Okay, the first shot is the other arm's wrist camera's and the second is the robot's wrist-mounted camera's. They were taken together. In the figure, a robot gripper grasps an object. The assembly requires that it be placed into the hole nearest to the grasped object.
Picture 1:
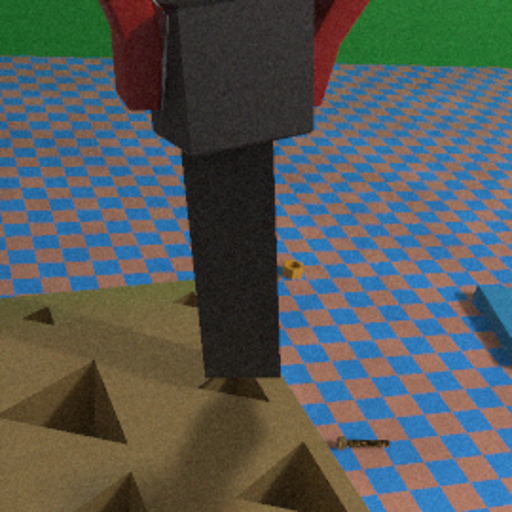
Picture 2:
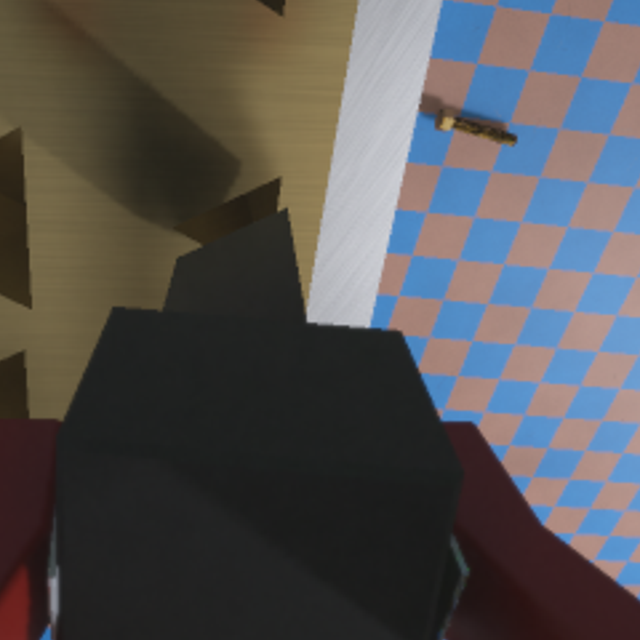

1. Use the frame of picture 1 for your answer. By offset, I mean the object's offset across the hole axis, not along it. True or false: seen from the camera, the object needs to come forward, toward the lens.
False
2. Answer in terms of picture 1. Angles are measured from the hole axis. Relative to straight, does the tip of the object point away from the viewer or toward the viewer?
toward
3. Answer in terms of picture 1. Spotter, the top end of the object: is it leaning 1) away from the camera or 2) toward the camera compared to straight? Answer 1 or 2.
1
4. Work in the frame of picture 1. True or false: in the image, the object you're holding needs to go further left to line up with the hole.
True
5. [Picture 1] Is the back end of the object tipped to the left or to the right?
left
